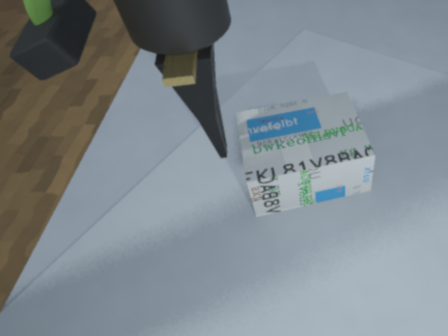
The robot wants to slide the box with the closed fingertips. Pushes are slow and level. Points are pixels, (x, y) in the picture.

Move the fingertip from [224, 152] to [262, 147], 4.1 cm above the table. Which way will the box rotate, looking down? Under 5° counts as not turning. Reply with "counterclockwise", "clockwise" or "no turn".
no turn
